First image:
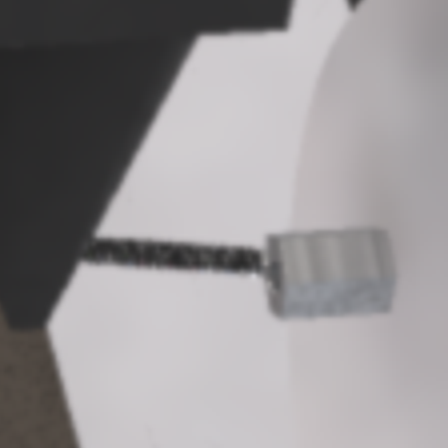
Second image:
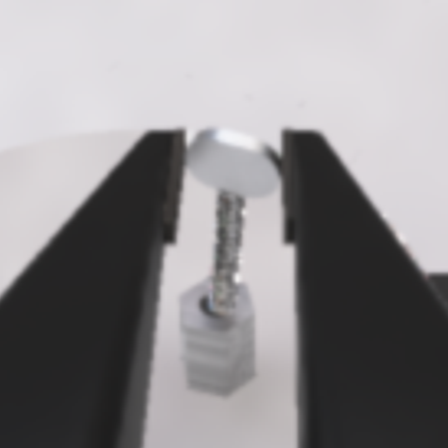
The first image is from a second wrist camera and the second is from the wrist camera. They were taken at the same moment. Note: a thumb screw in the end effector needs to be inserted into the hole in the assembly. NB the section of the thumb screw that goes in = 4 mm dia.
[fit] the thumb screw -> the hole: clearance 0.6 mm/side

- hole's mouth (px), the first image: [274, 276]
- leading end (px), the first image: [262, 262]
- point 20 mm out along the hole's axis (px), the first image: [120, 286]
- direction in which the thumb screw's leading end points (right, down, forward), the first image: [0.99, 0.07, 0.10]
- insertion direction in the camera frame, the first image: [1.00, -0.07, 0.06]
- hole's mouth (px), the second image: [216, 303]
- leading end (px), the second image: [222, 305]
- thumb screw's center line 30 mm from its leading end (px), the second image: [234, 162]
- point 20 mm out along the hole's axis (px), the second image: [213, 201]
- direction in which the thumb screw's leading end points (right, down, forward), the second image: [-0.11, 0.77, 0.63]
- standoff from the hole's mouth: 1.7 mm
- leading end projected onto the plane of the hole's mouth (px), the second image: [222, 313]
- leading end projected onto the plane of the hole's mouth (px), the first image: [275, 261]
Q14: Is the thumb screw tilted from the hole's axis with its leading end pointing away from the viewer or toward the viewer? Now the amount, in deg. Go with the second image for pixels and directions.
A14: away, 7 degrees
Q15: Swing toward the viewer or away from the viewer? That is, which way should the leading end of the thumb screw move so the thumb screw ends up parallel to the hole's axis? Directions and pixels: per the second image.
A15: toward
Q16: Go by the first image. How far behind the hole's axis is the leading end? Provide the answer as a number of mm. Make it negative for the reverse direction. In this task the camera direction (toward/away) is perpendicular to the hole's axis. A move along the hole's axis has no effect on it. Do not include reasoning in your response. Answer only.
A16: -1.0
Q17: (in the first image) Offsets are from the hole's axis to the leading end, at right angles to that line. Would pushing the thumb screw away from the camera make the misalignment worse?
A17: No
